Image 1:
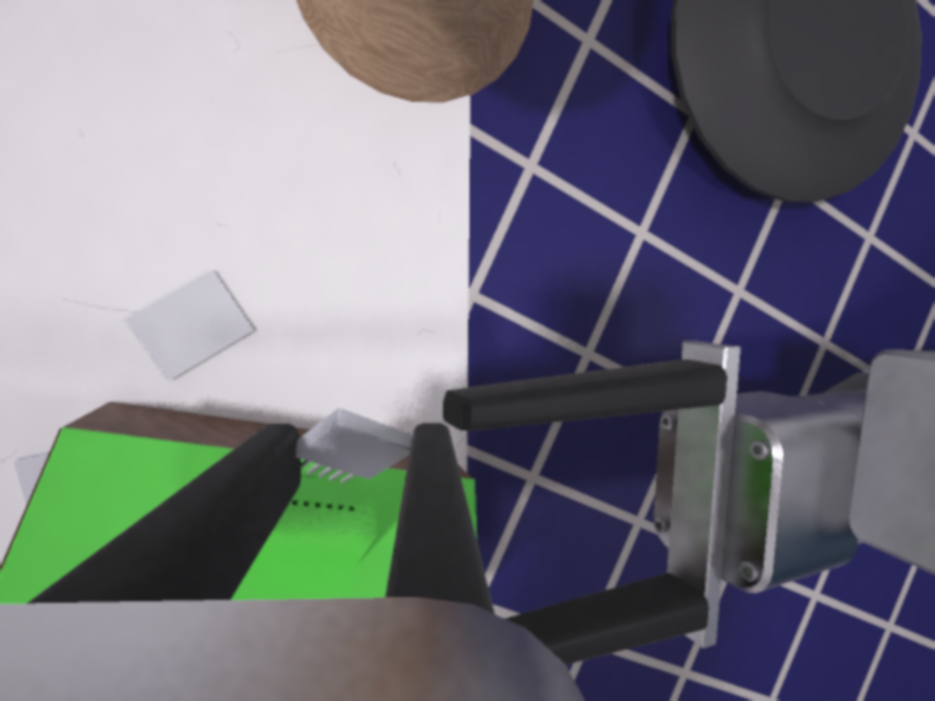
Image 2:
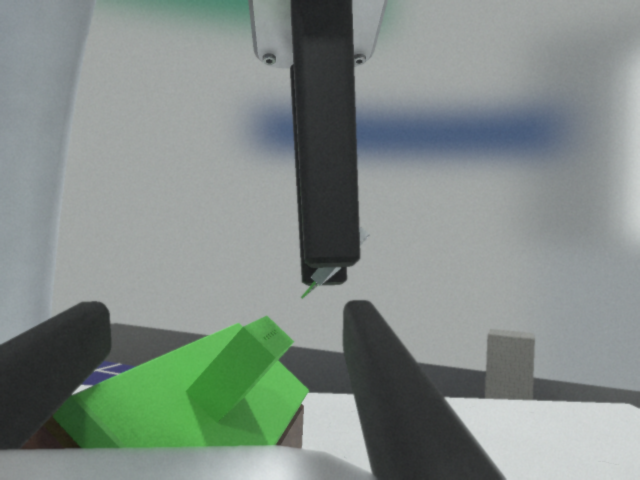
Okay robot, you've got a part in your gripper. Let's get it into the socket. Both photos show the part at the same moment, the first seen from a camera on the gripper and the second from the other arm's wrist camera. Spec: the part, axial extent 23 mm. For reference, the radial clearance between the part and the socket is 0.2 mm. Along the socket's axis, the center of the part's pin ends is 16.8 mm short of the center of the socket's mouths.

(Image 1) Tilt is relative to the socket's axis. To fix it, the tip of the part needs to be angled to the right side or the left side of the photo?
It needs to be angled to the right side.
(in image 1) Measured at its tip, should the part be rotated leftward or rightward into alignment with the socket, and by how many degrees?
Rightward, 20°
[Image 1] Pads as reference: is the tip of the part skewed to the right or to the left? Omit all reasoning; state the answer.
Left
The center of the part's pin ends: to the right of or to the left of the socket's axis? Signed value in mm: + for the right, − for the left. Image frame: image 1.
-4.3
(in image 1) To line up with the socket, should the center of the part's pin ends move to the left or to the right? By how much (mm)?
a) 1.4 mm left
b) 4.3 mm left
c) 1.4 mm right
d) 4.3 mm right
d
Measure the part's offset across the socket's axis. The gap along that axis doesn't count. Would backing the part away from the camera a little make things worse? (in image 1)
No
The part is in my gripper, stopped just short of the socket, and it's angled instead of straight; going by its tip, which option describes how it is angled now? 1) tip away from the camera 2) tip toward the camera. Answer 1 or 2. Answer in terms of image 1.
2
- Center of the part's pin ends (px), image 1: (314, 474)
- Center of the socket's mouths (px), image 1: (323, 505)
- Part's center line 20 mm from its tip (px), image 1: (369, 436)
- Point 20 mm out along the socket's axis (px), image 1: (339, 469)
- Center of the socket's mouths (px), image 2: (271, 334)
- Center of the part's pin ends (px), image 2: (310, 290)
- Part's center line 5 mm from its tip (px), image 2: (320, 279)
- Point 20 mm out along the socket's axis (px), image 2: (316, 284)
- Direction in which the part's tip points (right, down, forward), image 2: [-0.58, 0.70, 0.42]
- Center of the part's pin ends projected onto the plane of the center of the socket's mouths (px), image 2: (273, 331)
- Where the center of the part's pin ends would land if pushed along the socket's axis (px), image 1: (303, 504)
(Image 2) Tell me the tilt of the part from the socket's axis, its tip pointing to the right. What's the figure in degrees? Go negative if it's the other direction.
1
